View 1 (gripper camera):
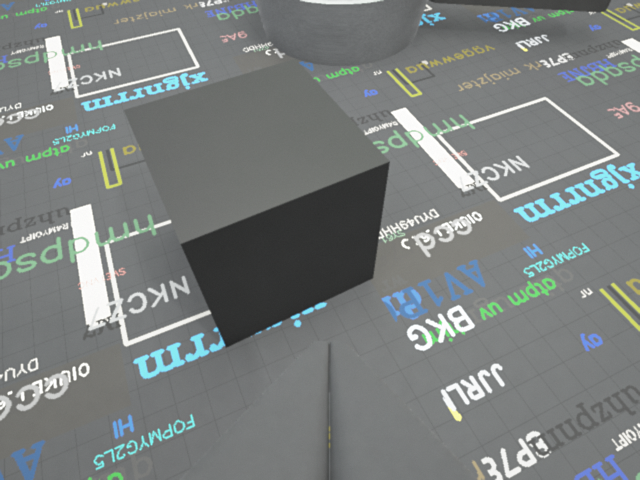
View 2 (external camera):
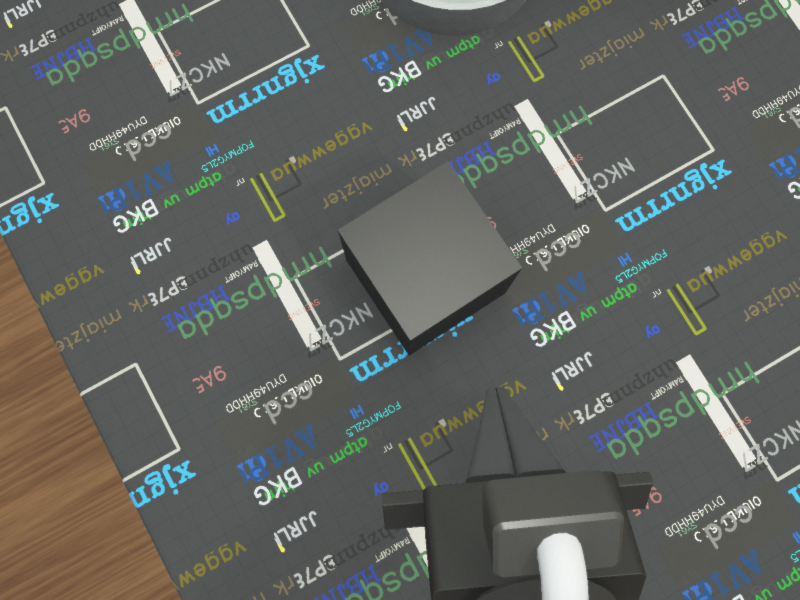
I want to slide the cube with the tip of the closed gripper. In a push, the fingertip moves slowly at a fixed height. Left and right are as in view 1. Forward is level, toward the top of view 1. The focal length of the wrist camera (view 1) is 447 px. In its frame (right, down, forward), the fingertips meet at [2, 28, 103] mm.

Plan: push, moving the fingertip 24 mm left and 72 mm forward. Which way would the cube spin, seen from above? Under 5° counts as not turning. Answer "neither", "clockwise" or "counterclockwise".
neither

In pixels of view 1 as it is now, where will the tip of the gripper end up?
[253, 151]

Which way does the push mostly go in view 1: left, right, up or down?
up

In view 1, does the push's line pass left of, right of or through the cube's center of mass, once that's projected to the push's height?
Through it

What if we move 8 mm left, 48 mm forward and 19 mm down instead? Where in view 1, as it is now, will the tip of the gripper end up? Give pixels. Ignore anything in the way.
[303, 244]

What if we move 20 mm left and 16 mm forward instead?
[251, 299]

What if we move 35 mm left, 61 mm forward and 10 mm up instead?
[209, 150]

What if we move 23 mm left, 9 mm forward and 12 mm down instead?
[239, 346]

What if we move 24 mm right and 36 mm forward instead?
[413, 235]

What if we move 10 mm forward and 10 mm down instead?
[328, 337]

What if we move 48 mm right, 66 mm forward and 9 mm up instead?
[486, 137]

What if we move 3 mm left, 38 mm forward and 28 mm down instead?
[319, 284]
